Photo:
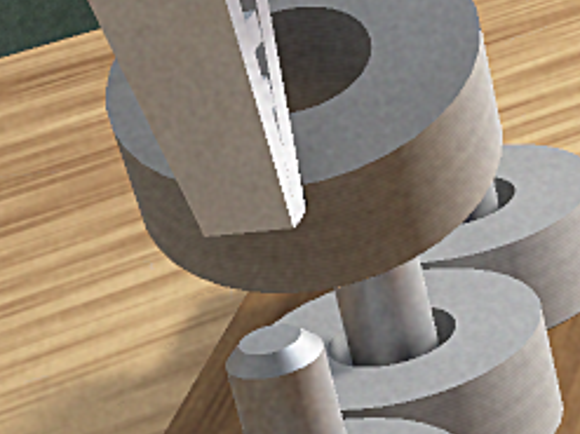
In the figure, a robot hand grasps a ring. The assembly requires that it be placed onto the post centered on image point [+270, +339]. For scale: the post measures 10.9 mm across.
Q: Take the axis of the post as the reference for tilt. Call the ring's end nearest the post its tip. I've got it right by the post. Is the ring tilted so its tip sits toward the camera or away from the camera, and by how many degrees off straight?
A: Tip away from the camera, 20°
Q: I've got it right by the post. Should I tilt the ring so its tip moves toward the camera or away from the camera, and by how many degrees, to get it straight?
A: Tip toward the camera, 20°
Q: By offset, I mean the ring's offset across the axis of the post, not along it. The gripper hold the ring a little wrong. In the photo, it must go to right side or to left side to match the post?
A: Left side
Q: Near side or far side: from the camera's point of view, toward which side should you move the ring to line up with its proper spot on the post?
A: Far side
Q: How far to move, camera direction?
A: 11.3 mm away from the camera.
